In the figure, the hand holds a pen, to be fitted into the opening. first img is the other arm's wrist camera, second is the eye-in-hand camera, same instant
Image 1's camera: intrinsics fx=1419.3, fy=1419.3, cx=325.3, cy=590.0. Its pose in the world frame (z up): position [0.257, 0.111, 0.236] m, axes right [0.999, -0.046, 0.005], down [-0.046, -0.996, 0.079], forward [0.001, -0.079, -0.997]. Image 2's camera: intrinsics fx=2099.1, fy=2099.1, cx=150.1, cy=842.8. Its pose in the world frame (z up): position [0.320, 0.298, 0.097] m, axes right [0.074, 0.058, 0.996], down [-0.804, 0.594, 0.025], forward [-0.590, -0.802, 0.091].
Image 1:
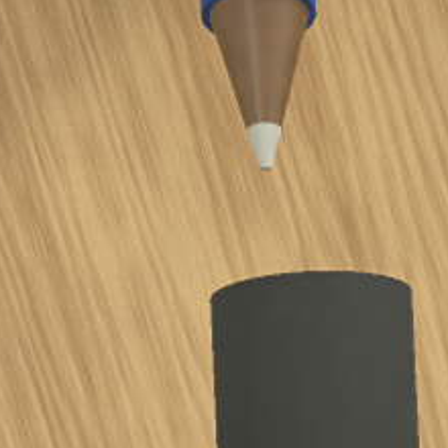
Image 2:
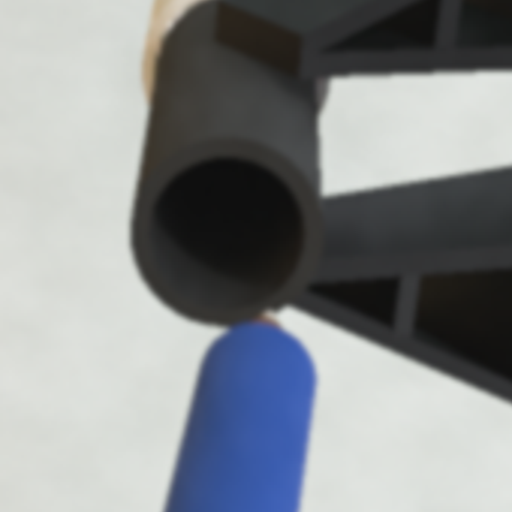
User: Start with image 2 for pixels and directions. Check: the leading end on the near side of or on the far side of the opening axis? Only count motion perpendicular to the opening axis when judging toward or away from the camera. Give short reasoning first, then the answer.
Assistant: Image 2: leading end at (269, 317), opening at (226, 235)
Image 1: leading end at (265, 168), opening at (311, 296)
Let g be the gap along the axis, d the offset away from image 2's camera, and s the offset to the right in image 2
s ≈ 3.8 mm
In image 2 it looks 6.3 mm out along the axis: 0.34 g + 0.94 d - 0.03 s = 6.3
In image 1 it looks 10.1 mm out along the axis: 0.97 g + 0.02 d + 0.23 s = 10.1
Solving: g = 9.4 mm, d = 3.4 mm
Final answer: far side
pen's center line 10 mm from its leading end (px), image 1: (260, 48)
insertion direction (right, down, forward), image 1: [0.05, 1.00, -0.03]
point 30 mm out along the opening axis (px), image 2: (217, 380)
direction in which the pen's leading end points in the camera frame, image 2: [0.12, -0.58, 0.80]
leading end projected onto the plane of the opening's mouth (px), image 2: (270, 275)
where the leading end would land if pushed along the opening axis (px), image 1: (271, 286)
